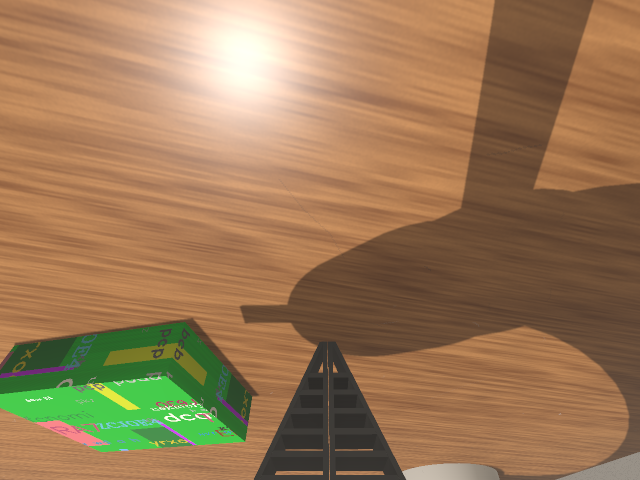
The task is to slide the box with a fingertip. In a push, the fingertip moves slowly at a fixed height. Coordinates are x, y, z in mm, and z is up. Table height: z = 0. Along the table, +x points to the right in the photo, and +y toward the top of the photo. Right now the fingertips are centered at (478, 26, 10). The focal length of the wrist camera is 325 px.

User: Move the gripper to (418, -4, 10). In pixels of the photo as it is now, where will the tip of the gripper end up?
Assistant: (188, 383)

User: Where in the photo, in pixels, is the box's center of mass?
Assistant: (137, 396)

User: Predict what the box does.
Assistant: It slides along with almost no turn.

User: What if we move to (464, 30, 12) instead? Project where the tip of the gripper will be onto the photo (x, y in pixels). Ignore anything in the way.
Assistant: (289, 348)

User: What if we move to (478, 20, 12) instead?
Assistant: (327, 361)

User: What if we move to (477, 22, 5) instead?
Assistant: (323, 343)

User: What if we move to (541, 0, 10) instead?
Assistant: (472, 381)
